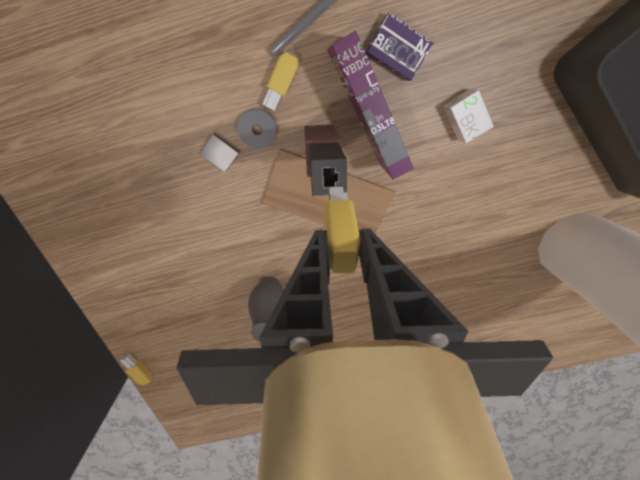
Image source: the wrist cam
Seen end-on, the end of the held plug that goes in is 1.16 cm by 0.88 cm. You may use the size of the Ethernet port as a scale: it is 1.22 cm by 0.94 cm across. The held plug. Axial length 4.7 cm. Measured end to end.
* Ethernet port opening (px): (329, 177)
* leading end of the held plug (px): (335, 196)
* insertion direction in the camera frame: [-0.03, -0.42, 0.91]
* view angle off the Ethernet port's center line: 16.1 degrees
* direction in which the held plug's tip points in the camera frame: [-0.02, -0.65, 0.76]
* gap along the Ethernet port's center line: 38 mm
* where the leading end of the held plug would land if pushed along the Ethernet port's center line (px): (330, 176)
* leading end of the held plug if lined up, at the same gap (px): (334, 197)

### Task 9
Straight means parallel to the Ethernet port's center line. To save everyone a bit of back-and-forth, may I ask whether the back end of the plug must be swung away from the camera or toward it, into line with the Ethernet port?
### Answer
Toward

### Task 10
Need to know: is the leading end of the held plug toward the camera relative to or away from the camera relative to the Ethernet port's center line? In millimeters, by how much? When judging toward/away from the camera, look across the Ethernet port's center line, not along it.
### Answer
0 mm

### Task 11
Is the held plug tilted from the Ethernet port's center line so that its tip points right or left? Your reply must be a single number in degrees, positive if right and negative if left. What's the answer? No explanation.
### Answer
4.6

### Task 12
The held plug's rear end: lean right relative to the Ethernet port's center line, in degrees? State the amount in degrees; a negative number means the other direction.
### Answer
-4.6
